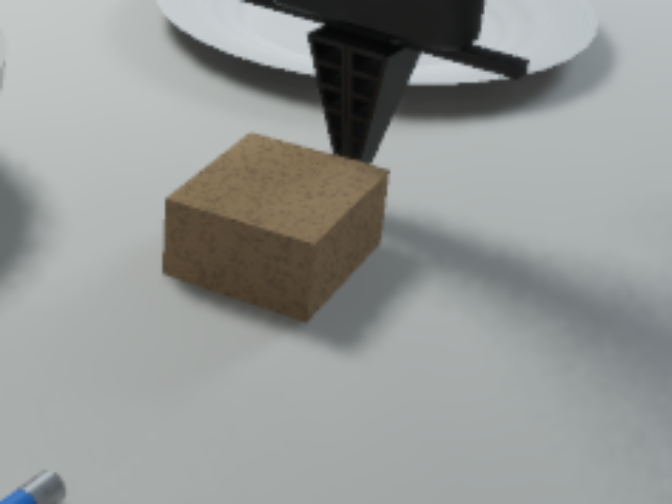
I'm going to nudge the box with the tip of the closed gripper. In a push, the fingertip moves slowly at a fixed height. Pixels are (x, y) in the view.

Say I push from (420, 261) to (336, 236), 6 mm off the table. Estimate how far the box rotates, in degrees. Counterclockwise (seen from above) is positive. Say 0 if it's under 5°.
14
